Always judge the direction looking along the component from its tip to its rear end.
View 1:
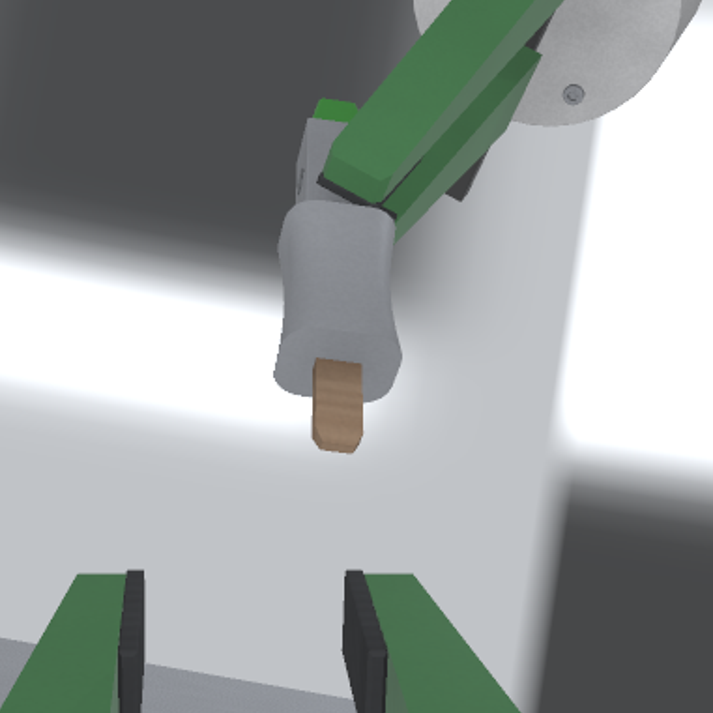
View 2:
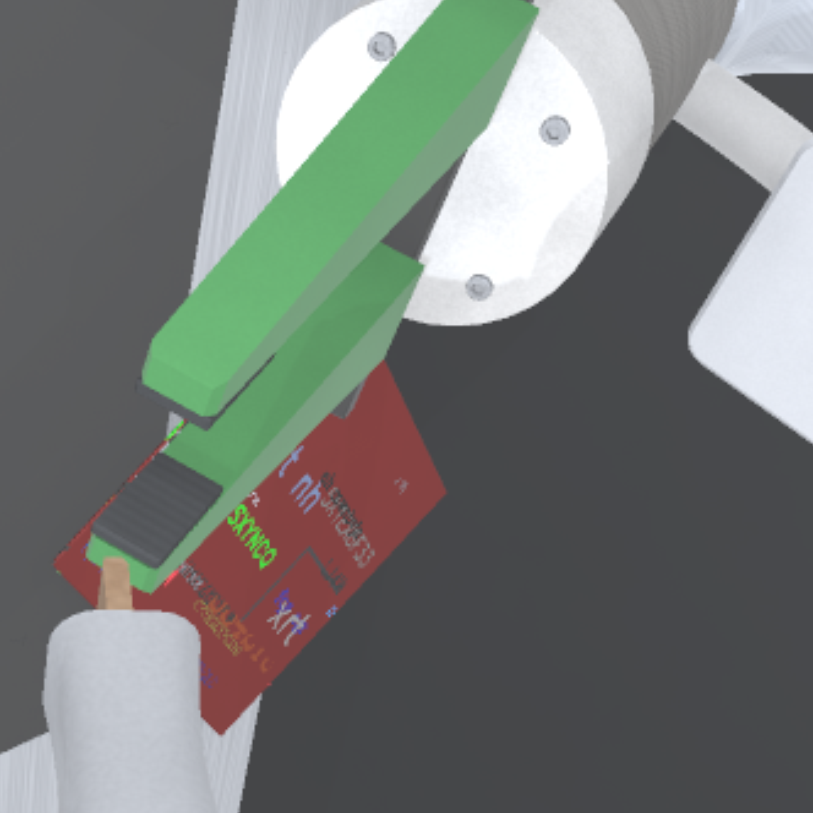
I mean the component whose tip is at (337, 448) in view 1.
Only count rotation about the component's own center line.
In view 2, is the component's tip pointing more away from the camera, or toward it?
away

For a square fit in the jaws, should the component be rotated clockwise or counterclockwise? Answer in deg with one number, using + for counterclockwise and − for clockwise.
-4.8

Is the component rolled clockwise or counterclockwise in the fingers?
counterclockwise
